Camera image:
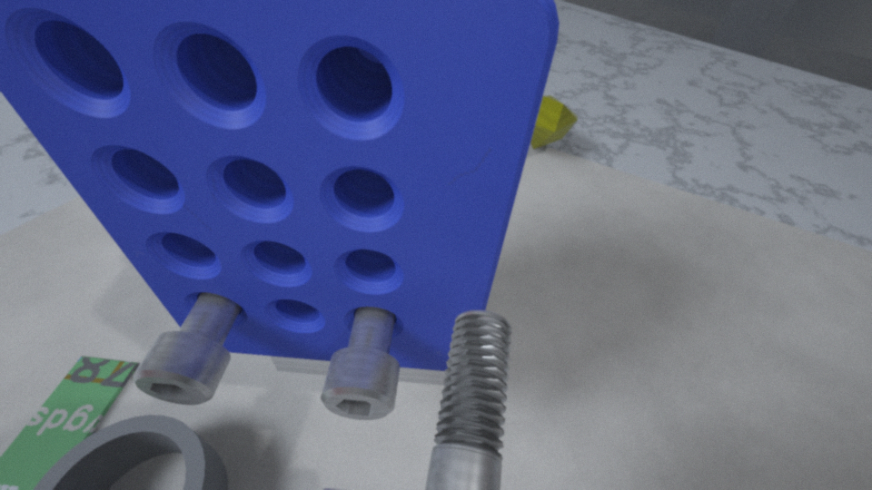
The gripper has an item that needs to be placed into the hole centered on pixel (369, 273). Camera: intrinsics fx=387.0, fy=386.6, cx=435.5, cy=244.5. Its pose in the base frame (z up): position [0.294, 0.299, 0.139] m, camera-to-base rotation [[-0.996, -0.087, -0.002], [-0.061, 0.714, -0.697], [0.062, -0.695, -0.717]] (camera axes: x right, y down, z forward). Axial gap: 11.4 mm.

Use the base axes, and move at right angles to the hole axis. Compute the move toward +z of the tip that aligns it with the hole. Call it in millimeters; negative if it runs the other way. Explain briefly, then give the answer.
Move to the right ≈ -17.9 mm, along [-1.00, 0.00, -0.03]
Move away from the viewer ≈ 5.7 mm, along [0.03, 0.00, -1.00]
z: -17.9 × -0.03 + 5.7 × -1.0 = -5.2 mm
So: -5.2
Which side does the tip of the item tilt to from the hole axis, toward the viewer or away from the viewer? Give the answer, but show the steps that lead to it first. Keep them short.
Tip at [483, 324]
10 mm back along its center line: [473, 397]
If it were straight, that would be at [485, 396]
The difference has a component of 3.1 px away from the viewer
At about 3.73 px/mm, that's 3.1 / 3.73 = 0.8 mm
Its back end leans asin(0.8 / 10) = 5° that way, so its tip points toward the viewer
So: toward
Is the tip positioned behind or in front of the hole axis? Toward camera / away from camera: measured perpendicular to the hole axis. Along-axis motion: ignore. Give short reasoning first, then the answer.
Tip at [483, 324], hole at [369, 273]
Gap along the axis ≈ 11.4 mm
Pushed straight in, it lands at [481, 262]
Its miss has a component of 23.1 px toward the viewer
Scale that way ≈ 4.03 px/mm
Offset = 23.1 / 4.03 = 5.7 mm
So: in front
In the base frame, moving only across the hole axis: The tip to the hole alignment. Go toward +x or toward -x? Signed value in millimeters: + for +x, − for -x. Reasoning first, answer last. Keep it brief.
Move to the right ≈ -17.9 mm, along [-1.00, 0.00, -0.03]
Move away from the viewer ≈ 5.7 mm, along [0.03, 0.00, -1.00]
x: -17.9 × -1.0 + 5.7 × 0.03 = 18.1 mm
So: 18.1
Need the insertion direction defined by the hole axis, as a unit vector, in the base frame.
[0.00, -1.00, 0.00]
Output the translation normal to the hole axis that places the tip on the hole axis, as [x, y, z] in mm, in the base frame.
[18.0, 0.0, -5.2]
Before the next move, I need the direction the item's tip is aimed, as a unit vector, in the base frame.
[-0.12, -0.99, 0.08]
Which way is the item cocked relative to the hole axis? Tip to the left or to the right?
right
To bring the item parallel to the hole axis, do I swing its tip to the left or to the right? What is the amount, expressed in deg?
left, 7 degrees
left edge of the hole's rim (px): [343, 270]
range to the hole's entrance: 6.6 cm
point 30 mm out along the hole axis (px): [320, 477]
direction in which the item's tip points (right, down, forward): [0.19, -0.75, 0.63]
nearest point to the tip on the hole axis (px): [354, 332]
